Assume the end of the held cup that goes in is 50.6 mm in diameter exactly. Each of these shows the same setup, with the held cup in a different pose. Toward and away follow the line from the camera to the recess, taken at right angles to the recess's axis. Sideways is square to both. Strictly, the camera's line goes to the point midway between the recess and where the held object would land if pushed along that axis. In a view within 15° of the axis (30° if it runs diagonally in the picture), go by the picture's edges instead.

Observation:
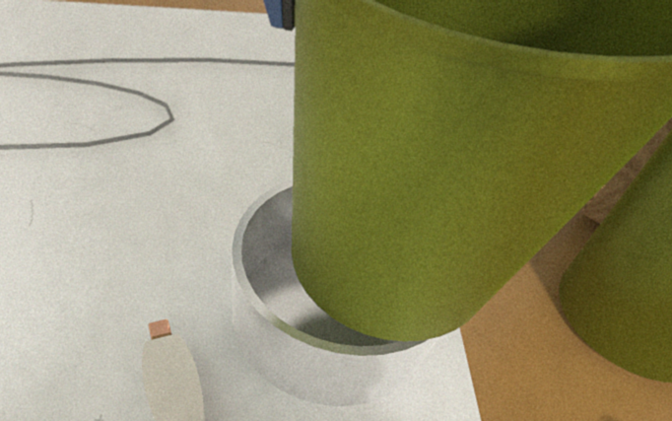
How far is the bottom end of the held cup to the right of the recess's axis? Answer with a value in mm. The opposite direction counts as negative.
+10.3
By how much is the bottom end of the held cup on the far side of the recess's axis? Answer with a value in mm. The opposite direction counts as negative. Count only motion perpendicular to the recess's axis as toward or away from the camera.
-0.7
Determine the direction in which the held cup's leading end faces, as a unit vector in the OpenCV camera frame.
[-0.03, 0.57, 0.82]

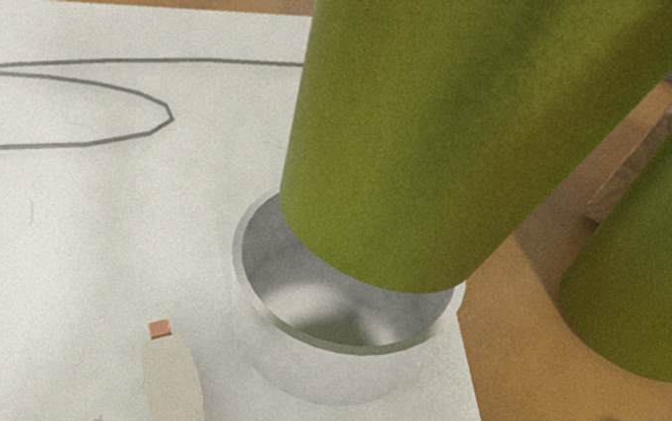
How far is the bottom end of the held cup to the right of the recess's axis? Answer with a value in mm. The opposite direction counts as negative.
+4.6
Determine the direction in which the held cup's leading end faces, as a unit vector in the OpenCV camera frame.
[-0.20, 0.64, 0.74]
